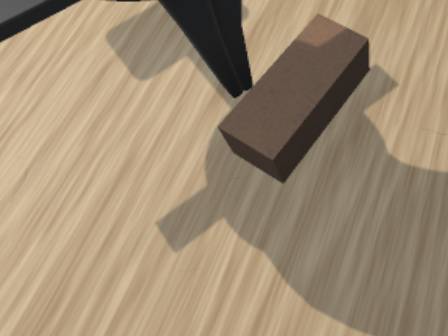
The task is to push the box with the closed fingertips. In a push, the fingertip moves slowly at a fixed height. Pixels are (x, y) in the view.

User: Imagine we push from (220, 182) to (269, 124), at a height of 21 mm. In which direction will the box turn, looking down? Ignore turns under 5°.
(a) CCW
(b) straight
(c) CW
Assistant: b
